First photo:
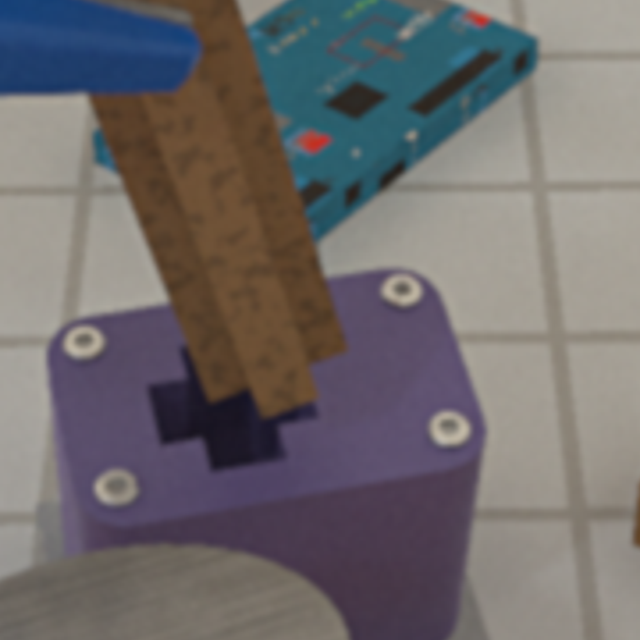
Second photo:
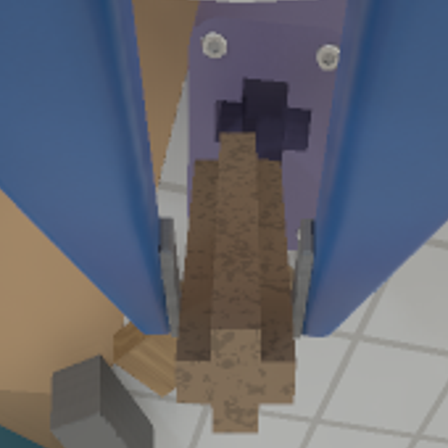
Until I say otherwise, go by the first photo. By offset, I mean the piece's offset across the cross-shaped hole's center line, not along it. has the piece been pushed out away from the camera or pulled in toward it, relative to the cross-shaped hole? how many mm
pulled in toward the camera, 3.0 mm
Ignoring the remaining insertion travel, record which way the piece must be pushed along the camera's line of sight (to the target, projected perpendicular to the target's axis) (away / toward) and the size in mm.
Away, 3.0 mm
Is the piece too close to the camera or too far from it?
Too close
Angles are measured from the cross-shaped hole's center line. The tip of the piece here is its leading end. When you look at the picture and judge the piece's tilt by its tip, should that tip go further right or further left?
The tip should go further left.
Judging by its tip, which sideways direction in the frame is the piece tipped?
Right
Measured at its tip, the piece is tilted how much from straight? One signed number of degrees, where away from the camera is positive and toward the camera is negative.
-2°
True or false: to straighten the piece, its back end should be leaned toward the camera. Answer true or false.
true
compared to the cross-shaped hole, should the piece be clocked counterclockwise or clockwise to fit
clockwise
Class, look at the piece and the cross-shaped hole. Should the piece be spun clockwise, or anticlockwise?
clockwise
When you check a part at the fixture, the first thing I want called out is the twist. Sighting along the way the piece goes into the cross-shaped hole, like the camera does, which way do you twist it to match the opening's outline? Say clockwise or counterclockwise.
clockwise
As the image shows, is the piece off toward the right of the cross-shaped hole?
Yes
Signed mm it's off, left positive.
-5.1 mm
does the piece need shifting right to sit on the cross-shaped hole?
no
